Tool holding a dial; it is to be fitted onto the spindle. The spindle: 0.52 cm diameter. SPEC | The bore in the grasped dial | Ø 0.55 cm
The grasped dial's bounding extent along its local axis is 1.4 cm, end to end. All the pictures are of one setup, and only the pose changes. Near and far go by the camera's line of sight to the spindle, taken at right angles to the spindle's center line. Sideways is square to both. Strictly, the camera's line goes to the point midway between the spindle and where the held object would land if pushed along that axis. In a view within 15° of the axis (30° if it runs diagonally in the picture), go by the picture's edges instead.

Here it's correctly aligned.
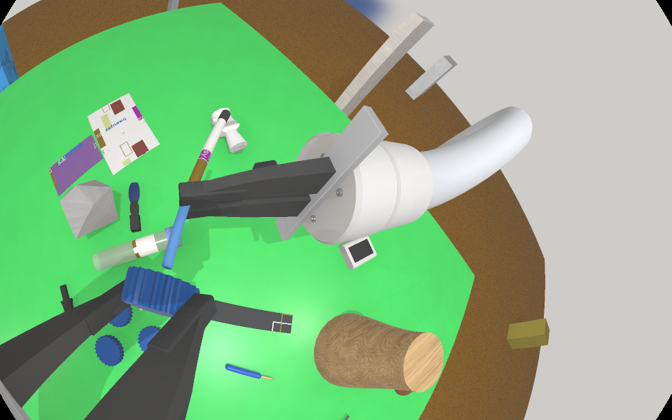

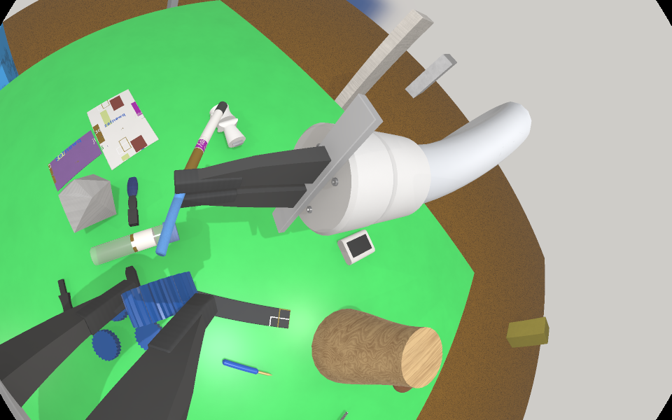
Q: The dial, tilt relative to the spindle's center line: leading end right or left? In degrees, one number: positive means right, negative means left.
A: -34
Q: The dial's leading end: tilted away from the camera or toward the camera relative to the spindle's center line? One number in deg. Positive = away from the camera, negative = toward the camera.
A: -4
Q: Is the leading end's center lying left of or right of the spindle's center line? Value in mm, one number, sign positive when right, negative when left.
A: +1.0
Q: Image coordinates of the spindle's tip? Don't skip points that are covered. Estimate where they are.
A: [160, 254]
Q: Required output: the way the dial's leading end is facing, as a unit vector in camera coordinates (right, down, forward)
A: [-0.38, -0.92, 0.08]

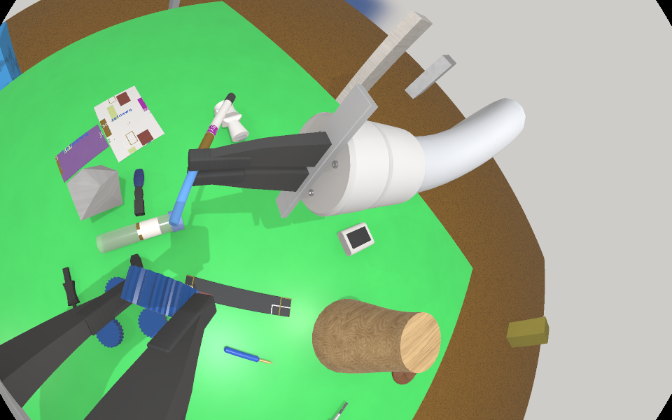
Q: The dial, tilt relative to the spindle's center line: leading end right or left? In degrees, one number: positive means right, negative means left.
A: +3
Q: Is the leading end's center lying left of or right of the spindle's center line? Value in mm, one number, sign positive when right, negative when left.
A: +3.2
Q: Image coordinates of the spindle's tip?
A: [173, 224]
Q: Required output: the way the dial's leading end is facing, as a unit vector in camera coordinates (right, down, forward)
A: [0.05, -0.84, 0.54]

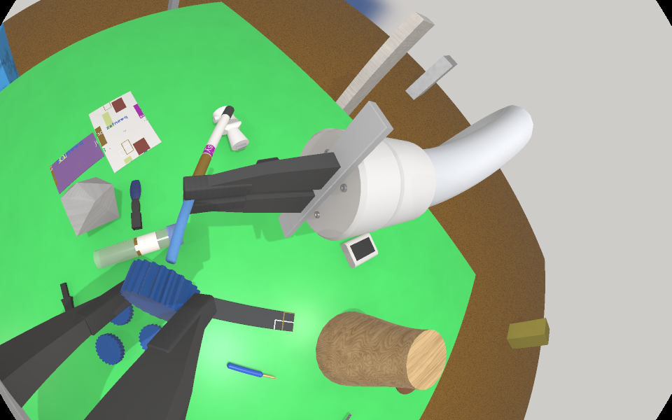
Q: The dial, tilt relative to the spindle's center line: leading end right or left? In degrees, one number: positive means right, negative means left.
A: +7
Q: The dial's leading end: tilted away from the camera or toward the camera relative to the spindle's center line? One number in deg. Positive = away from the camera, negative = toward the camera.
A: +8
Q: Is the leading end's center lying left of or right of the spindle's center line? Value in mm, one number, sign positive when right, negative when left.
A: -0.2
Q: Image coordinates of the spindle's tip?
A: [170, 262]
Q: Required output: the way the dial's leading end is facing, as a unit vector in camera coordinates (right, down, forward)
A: [-0.01, -0.72, 0.69]

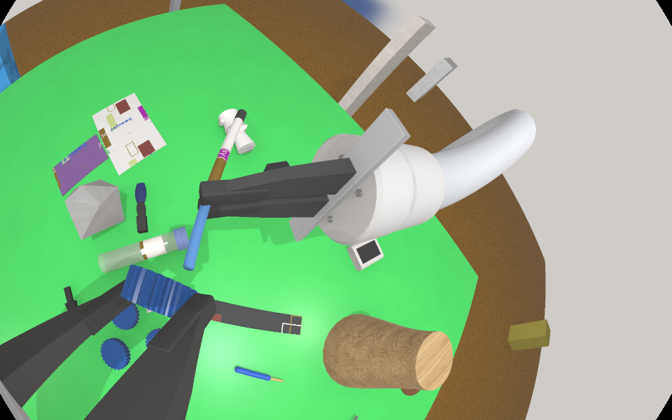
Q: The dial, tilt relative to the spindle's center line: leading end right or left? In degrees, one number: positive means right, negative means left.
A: +5
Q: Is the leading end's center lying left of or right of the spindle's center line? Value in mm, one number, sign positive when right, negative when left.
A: -8.9
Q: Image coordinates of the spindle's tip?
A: [188, 269]
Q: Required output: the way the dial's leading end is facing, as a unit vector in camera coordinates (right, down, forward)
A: [0.09, -0.83, 0.55]

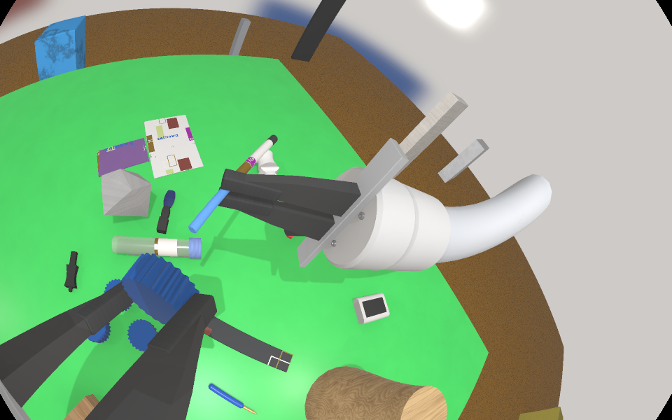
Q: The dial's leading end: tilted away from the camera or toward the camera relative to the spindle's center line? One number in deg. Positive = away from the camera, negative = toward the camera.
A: +8
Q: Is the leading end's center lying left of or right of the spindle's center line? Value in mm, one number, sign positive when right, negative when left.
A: +5.1
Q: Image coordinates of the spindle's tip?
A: [192, 230]
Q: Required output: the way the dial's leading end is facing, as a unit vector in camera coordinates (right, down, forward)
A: [0.07, -0.54, 0.84]

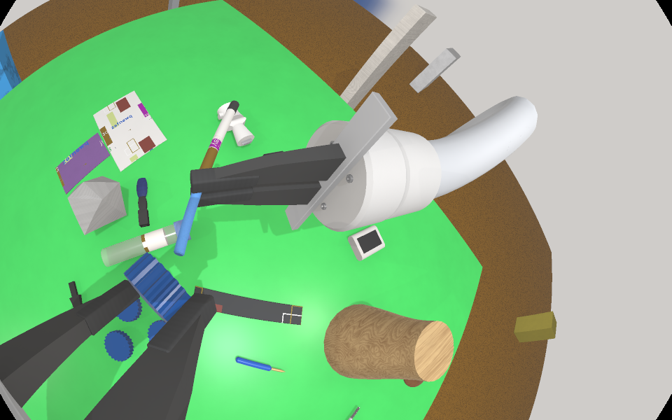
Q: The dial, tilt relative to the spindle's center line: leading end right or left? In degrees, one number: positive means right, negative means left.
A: +32
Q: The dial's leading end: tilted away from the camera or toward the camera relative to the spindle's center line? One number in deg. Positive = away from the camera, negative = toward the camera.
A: +2
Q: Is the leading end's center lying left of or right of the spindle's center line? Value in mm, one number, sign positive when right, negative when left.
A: -0.7
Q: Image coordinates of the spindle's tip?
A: [178, 254]
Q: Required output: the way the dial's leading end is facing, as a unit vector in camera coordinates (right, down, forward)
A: [0.38, -0.54, 0.75]

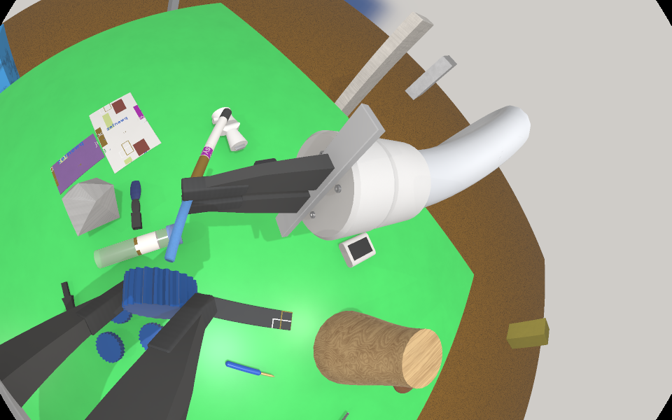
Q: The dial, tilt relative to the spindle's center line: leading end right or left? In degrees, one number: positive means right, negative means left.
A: -10
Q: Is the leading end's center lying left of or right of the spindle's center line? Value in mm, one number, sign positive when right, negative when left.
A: -1.7
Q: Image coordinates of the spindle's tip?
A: [169, 260]
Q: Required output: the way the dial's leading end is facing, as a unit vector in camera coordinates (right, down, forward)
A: [-0.24, -0.82, 0.51]
